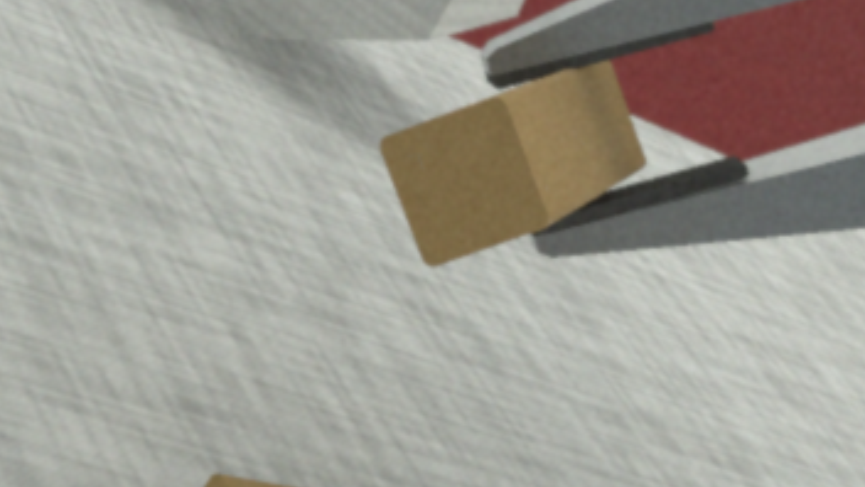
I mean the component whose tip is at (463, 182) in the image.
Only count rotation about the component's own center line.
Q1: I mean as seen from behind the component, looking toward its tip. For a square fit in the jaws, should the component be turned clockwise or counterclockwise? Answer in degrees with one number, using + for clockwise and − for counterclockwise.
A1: -8
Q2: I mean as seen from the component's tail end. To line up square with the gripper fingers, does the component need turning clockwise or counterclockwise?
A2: Counterclockwise
